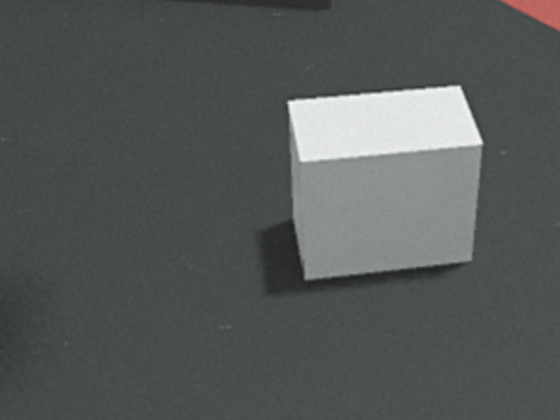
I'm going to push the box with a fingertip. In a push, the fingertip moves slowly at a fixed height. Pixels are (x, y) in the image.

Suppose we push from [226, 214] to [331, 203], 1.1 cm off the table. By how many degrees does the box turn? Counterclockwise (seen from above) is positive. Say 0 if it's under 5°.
-9
